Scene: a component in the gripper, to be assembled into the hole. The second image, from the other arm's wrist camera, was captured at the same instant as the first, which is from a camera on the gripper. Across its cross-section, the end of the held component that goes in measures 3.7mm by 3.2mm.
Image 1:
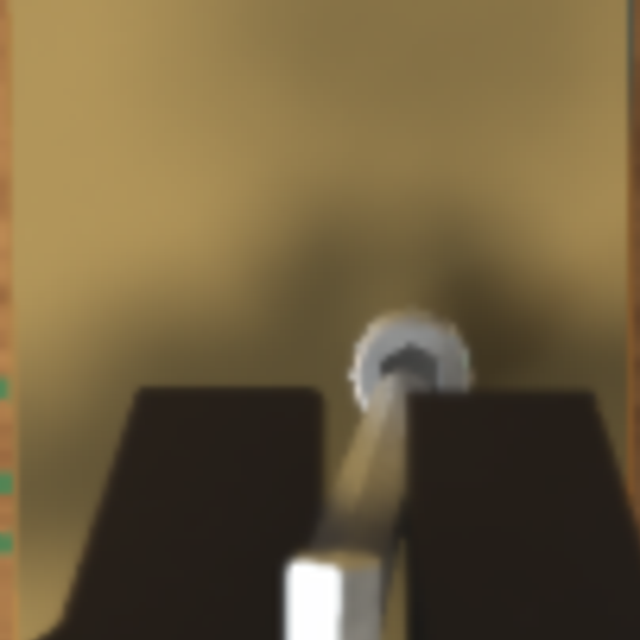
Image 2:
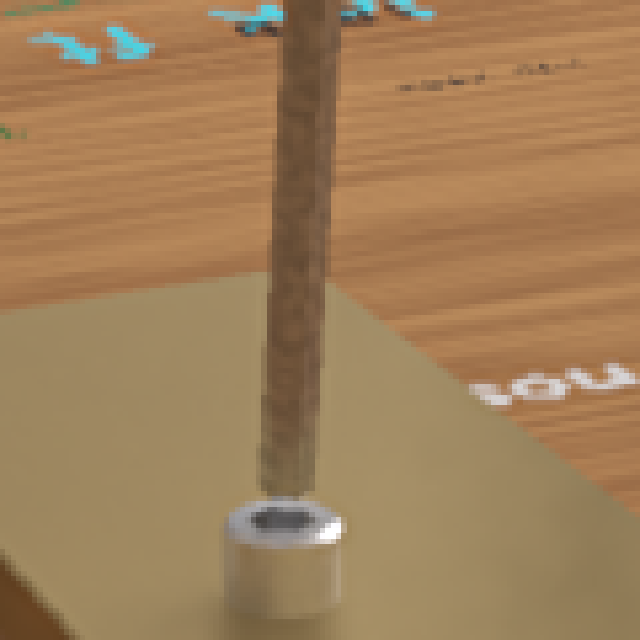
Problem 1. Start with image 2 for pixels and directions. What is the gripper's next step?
Swing the component's tail end 3° to the left, pivoting on its tip. Shift the component 1.0 mm toward the viewer. Then push it straight in.
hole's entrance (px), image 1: [411, 377]
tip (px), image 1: [402, 394]
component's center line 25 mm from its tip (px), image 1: [385, 451]
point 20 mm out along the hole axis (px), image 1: [411, 431]
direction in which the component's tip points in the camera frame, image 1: [0.08, -0.01, 1.00]
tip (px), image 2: [285, 490]
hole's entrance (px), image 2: [282, 519]
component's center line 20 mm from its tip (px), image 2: [301, 200]
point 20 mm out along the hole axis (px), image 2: [283, 227]
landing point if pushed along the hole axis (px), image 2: [285, 513]
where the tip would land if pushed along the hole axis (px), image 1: [402, 390]
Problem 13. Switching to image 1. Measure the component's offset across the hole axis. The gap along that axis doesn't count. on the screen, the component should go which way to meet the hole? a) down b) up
b
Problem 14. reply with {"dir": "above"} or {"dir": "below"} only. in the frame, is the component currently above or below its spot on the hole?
{"dir": "below"}
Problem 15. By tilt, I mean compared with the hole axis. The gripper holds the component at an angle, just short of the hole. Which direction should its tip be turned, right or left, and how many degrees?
Left, 2 degrees
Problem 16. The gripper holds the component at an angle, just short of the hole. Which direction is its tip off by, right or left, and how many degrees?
Right, 2 degrees
